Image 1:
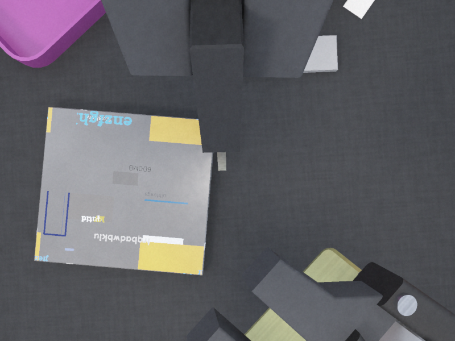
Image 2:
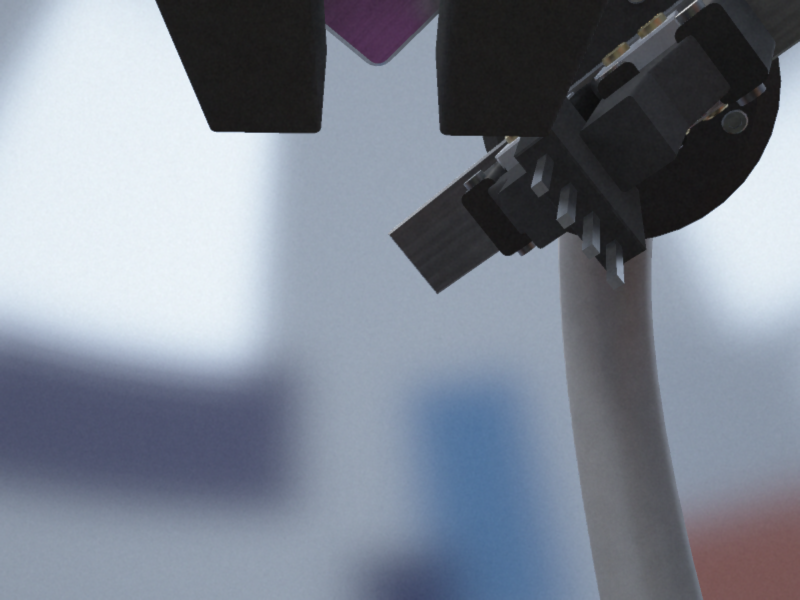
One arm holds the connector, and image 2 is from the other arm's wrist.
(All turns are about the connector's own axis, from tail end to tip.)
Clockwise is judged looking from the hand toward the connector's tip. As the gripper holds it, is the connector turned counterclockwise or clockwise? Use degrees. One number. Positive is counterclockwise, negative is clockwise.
1
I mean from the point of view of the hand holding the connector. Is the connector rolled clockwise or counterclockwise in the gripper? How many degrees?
counterclockwise, 1 degree
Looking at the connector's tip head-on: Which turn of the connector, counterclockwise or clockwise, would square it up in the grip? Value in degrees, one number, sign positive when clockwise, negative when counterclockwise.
-1
